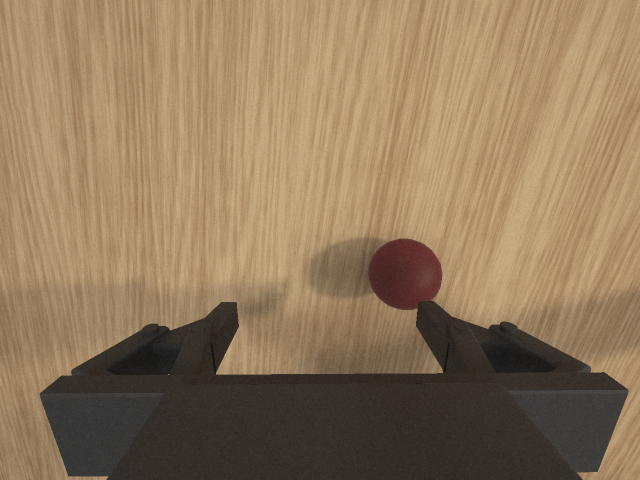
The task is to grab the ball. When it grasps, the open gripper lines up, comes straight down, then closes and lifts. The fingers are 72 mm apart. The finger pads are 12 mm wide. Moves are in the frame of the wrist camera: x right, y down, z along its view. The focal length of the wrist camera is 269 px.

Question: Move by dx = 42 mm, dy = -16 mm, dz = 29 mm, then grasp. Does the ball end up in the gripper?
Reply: Yes

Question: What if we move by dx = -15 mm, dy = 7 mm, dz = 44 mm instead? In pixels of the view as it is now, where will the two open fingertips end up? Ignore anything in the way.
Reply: [235, 306] and [362, 305]

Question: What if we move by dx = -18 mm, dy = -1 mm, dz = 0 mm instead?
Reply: [193, 312] and [373, 312]

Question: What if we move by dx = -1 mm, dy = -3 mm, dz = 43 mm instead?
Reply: [260, 287] and [388, 286]

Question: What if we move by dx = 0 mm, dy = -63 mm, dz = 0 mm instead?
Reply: [237, 158] and [417, 157]

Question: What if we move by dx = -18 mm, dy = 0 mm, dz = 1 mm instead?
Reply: [192, 314] and [370, 313]

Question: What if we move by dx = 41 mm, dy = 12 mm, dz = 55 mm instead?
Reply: [333, 310] and [452, 309]
